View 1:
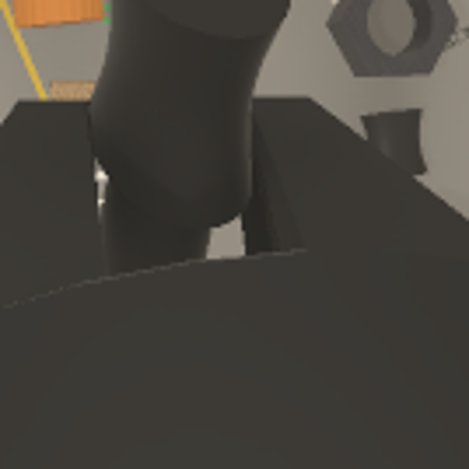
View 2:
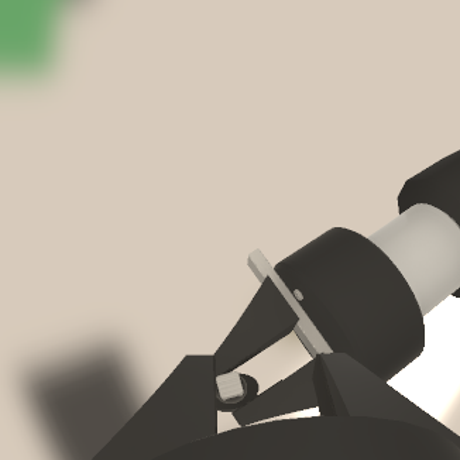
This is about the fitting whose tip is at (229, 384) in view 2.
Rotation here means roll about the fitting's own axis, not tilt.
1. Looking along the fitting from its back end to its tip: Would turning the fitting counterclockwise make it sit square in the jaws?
no
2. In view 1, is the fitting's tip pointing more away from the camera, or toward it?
away
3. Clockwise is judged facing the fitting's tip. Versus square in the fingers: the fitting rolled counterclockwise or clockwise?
clockwise
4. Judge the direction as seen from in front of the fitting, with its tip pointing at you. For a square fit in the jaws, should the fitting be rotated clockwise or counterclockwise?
counterclockwise
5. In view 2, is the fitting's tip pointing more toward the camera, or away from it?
toward
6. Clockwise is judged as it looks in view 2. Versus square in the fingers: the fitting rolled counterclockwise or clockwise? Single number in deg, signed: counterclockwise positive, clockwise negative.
-18
